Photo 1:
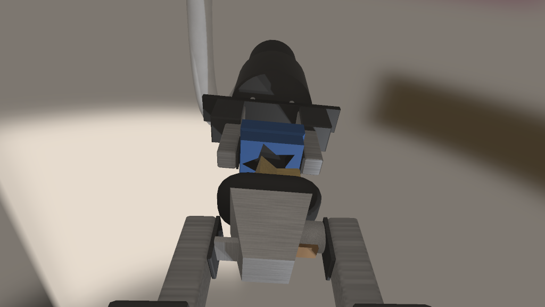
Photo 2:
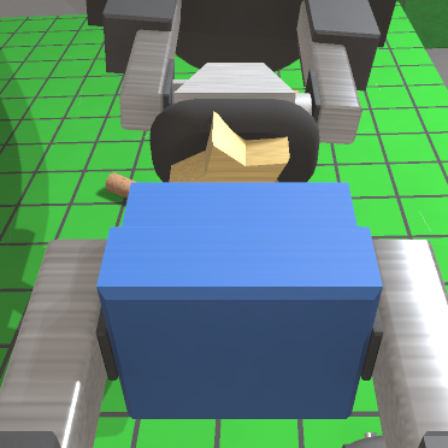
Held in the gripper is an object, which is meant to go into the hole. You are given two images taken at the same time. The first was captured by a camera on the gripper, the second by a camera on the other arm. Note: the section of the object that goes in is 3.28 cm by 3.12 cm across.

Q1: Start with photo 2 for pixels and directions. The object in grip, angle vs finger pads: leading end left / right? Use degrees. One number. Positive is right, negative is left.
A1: 0
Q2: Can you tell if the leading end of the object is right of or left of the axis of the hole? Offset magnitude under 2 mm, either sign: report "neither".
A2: neither
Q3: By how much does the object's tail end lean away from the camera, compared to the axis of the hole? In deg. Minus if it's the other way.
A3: 0
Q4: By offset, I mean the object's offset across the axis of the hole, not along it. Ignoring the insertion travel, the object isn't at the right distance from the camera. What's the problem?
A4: It's too far from the camera.
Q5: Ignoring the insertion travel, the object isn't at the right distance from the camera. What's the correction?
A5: Bring it closer to the camera.
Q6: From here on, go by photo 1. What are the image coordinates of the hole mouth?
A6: [269, 166]
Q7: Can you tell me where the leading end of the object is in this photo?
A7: [269, 180]
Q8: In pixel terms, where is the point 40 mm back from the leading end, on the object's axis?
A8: [267, 251]
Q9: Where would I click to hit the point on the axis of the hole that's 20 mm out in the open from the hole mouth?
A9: [269, 187]
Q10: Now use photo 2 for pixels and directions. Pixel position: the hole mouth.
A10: [239, 248]
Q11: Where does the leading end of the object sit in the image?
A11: [234, 190]
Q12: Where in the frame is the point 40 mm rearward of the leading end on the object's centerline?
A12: [235, 97]
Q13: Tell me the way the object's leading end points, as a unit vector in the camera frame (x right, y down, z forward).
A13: [0.00, 0.60, -0.80]
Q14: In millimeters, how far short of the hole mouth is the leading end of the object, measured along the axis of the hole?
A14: 32.5 mm
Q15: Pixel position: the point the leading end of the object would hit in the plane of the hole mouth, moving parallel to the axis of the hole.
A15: [233, 300]
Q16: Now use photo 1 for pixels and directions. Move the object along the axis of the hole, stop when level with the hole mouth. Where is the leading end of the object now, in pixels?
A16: [270, 144]
